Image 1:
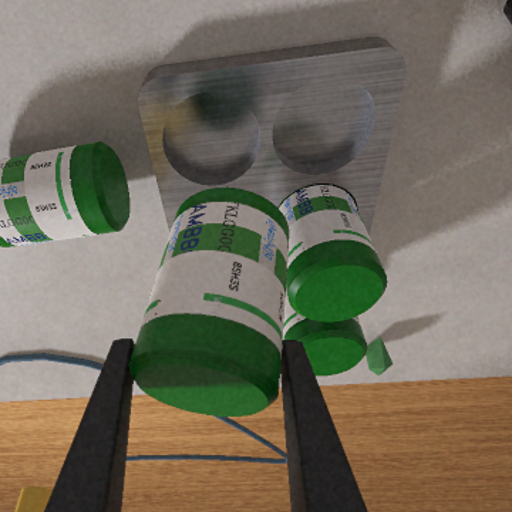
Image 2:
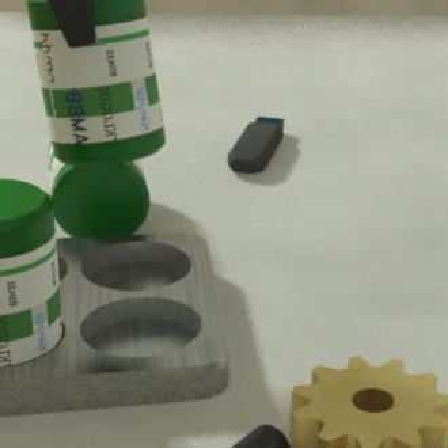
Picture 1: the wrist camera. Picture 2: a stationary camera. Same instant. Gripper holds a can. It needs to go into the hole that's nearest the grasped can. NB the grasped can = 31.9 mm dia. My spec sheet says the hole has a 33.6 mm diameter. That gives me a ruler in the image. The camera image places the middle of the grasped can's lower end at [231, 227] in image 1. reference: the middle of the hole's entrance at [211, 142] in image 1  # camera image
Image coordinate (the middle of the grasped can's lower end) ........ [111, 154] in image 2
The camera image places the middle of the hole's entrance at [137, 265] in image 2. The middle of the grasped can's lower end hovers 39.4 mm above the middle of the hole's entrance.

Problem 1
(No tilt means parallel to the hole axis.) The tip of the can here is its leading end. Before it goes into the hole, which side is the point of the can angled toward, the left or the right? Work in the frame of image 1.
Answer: It's angled toward the right.
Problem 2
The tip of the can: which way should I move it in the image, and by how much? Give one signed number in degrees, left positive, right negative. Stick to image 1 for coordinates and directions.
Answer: 10°
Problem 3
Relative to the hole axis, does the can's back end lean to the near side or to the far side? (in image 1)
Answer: far side
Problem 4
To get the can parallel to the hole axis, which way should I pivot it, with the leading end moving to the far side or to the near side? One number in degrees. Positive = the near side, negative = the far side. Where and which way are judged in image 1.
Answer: -8
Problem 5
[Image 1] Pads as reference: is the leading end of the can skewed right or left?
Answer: right
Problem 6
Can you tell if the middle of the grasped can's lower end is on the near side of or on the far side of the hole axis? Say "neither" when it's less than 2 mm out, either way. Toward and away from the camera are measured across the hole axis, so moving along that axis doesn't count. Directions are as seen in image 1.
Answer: far side
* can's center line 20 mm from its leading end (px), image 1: [221, 284]
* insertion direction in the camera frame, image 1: [0.01, -0.72, 0.70]
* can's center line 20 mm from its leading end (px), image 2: [100, 87]
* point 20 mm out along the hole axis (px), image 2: [135, 207]
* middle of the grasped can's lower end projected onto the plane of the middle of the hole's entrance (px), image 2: [117, 273]
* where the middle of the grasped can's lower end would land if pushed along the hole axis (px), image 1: [227, 157]
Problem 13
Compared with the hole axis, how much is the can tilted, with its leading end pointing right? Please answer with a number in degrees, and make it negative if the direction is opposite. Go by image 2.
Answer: 7
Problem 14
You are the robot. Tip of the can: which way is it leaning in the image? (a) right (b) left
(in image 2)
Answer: a
